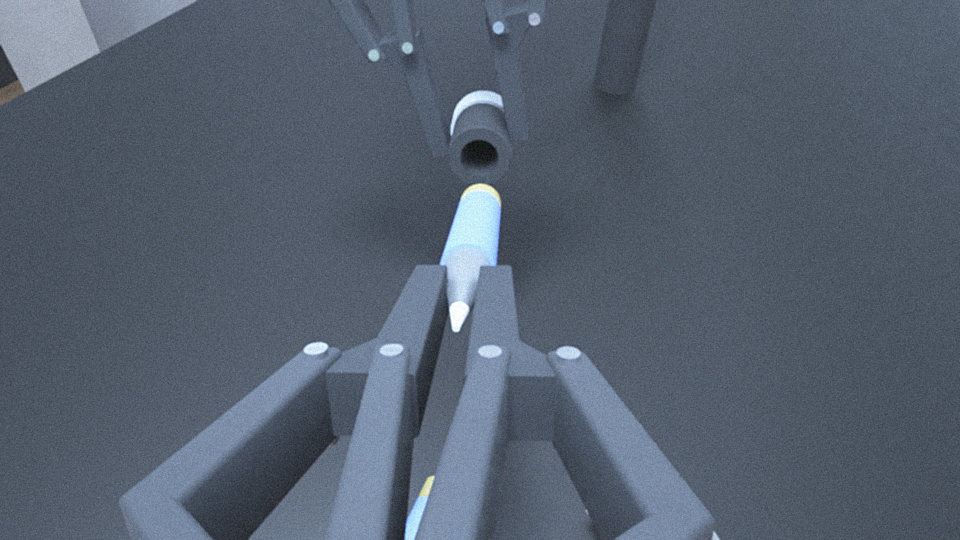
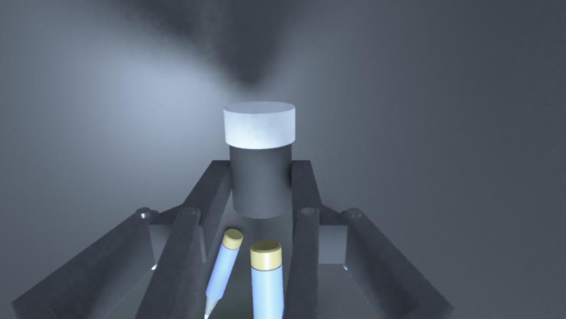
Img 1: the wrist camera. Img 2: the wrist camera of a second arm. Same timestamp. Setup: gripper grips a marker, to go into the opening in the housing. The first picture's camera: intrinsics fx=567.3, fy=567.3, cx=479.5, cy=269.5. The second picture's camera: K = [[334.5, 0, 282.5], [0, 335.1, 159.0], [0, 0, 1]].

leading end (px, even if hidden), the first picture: (480, 203)
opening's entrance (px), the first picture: (479, 157)
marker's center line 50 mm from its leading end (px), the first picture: (473, 242)
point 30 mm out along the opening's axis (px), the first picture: (476, 186)
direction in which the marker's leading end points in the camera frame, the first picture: [0.06, -0.38, 0.92]
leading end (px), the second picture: (265, 245)
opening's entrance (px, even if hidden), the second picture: (262, 204)
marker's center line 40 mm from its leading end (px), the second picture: (268, 312)
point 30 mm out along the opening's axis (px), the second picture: (264, 255)
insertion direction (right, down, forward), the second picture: [-0.01, -0.95, -0.32]
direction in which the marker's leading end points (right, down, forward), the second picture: [-0.04, -0.99, -0.13]
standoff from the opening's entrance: 29 mm
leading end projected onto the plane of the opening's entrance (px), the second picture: (264, 197)
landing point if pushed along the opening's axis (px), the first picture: (483, 174)
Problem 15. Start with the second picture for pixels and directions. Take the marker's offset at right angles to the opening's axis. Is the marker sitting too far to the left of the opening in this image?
No
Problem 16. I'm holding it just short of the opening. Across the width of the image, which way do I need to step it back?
To the left.
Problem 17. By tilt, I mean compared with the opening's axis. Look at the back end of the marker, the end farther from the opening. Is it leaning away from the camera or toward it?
Toward it
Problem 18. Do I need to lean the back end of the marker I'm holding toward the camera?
No.
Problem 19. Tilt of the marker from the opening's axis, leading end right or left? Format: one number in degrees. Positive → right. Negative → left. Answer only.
-1
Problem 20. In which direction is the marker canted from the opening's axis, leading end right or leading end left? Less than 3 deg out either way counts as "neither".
neither
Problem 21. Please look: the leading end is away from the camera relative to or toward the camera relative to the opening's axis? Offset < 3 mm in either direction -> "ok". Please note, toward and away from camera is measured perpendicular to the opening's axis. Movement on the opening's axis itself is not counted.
away
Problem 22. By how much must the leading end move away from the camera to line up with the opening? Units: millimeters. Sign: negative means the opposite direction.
-9
